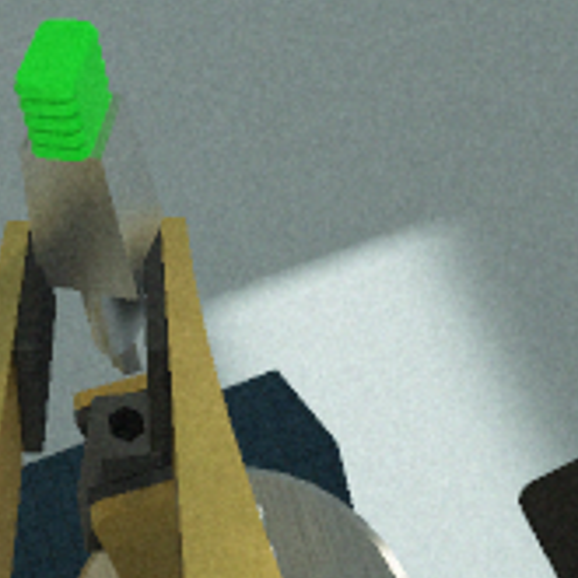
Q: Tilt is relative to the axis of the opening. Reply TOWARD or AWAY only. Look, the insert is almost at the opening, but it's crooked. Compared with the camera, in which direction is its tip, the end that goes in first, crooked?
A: AWAY

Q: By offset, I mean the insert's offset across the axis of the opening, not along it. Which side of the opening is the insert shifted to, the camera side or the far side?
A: The far side, 3.7 mm.

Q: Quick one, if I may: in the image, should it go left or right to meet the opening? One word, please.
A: right

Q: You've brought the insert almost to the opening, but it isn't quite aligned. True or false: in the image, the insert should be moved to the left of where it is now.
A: False

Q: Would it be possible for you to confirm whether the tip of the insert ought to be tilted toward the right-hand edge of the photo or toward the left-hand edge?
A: It ought to be tilted toward the left-hand edge.

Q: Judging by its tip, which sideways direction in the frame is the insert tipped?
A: Right

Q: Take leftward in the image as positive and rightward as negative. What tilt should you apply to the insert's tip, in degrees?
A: 13°
